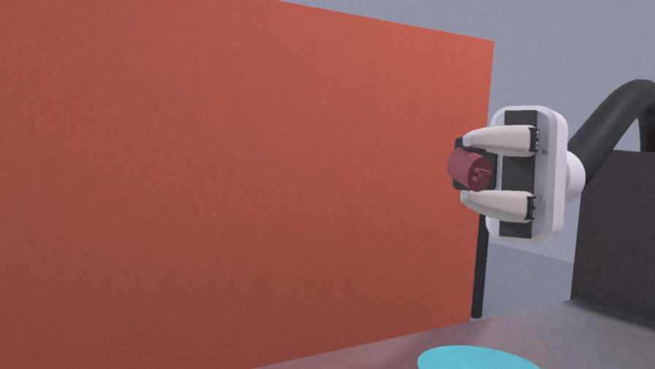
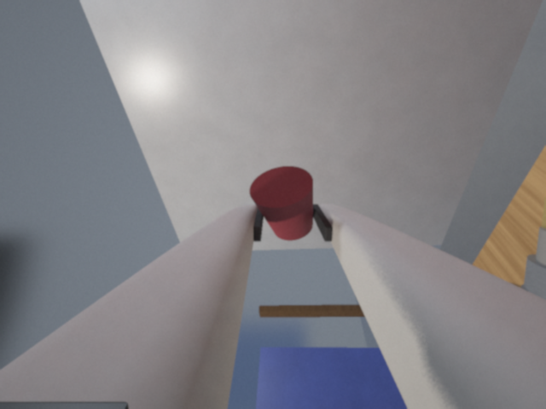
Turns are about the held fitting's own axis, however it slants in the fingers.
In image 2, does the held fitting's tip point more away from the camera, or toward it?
Away
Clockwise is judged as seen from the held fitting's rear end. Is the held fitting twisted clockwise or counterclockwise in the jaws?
Counterclockwise
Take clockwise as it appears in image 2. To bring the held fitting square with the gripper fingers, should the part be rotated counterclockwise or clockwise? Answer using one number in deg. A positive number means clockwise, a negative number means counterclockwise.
10.8
